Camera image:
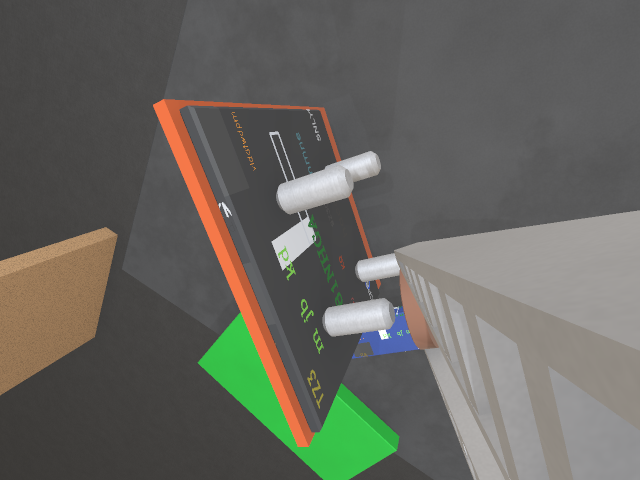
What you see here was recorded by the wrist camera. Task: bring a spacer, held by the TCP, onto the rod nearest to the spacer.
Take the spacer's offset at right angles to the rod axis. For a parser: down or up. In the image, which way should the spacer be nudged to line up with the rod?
down

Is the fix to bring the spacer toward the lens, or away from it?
Toward the lens, 10.0 mm.

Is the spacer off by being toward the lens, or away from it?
Away from the lens, 10.0 mm.
